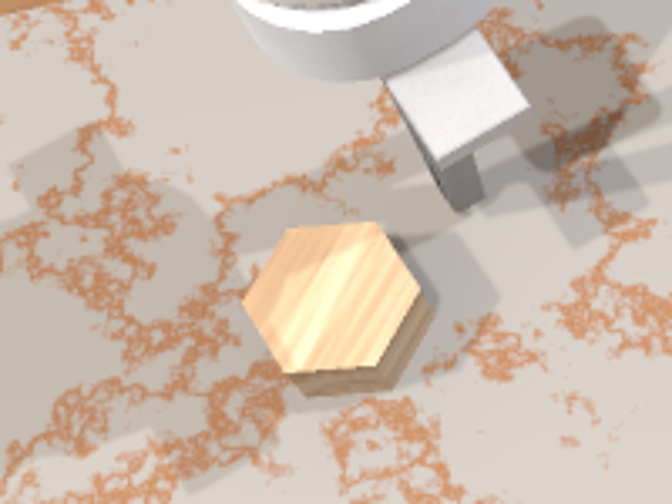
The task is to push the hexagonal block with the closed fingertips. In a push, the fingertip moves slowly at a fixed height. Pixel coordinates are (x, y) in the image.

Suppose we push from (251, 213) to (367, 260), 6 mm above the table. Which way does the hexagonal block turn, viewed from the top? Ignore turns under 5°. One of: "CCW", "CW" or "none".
CW
